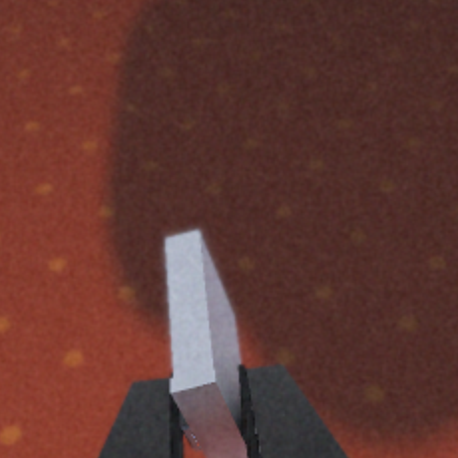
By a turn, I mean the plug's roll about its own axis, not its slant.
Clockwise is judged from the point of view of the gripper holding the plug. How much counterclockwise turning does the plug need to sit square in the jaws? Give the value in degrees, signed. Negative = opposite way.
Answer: -12
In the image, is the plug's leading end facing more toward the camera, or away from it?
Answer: away
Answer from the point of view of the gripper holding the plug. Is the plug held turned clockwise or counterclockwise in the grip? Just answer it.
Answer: counterclockwise
